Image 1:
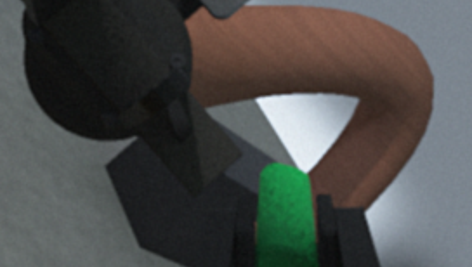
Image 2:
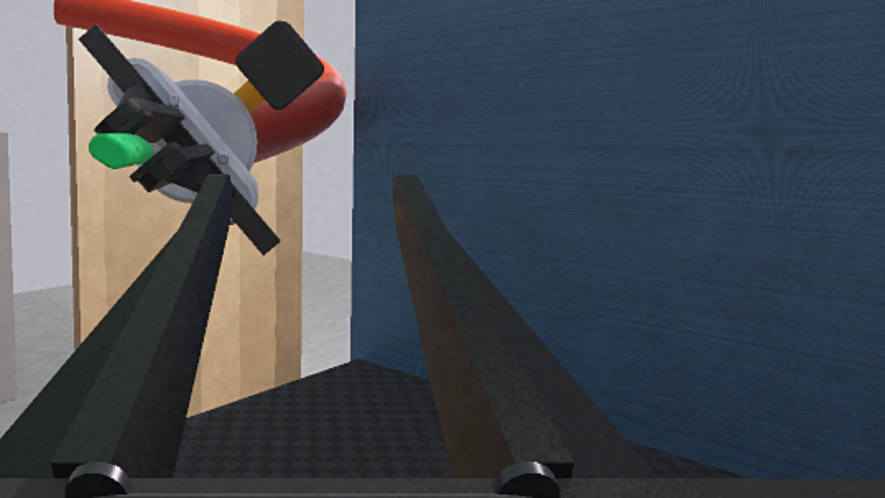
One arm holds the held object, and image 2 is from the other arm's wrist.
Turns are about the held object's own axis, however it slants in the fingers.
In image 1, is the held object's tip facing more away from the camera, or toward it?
away

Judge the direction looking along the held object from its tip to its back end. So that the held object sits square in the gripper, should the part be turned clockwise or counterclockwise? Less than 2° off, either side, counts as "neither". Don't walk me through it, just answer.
clockwise

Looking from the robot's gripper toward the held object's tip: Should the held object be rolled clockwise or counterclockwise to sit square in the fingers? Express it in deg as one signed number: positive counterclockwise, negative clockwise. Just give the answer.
17

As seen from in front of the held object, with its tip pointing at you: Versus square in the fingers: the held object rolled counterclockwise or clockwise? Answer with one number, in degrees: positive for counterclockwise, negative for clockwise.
17
